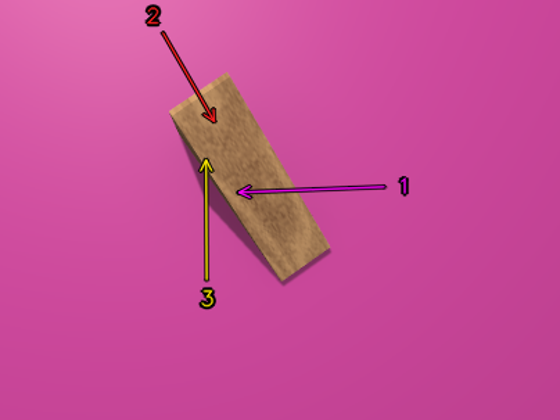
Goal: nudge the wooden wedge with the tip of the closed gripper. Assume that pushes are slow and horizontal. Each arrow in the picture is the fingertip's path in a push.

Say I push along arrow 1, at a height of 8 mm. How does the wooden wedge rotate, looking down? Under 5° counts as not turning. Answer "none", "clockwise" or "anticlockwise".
clockwise
